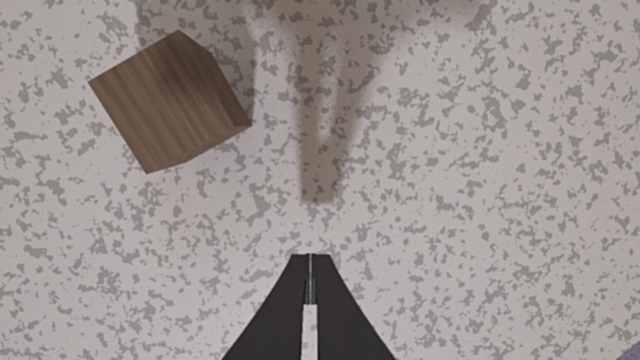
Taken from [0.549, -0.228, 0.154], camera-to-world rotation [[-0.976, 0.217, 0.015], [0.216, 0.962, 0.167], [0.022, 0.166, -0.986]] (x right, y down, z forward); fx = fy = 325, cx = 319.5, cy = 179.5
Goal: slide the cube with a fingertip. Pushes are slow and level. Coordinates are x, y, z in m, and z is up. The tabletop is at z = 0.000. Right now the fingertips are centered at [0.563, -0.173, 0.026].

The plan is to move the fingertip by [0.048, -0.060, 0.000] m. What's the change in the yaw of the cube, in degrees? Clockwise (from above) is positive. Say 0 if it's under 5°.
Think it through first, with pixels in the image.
The push goes from [310, 264] to [155, 149].
In the image, it goes mostly left.
The center of mass is at [182, 107]. Projected to the push's height, it's at [174, 106].
The push's line passes below the center of mass.
Pushing left, below the center of mass, turns it clockwise.
Answer: 31

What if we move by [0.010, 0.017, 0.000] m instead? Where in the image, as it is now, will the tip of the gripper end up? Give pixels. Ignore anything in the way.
[296, 307]

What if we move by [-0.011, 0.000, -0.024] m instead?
[333, 239]

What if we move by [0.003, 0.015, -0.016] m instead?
[312, 281]

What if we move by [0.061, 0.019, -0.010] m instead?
[190, 322]

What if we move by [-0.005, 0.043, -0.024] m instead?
[339, 319]

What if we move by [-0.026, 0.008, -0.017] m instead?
[368, 252]

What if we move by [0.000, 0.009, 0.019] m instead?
[315, 309]
